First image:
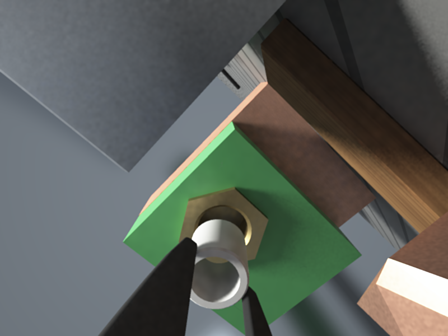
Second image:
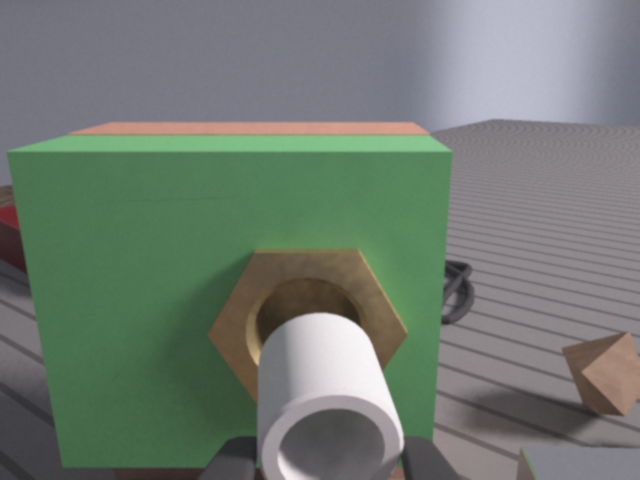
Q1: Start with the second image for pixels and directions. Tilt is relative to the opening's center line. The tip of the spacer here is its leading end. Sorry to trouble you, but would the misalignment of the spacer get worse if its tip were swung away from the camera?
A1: No
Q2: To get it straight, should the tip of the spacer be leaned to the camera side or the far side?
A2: Lean it 2° to the far side.
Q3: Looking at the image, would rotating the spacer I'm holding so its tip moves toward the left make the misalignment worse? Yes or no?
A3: Yes
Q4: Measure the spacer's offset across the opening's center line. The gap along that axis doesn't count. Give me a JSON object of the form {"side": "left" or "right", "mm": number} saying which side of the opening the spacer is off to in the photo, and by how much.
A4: {"side": "right", "mm": 2.8}
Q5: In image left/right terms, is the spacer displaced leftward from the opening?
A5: No
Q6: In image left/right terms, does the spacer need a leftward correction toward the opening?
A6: Yes
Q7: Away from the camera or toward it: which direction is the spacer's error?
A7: Toward the camera.
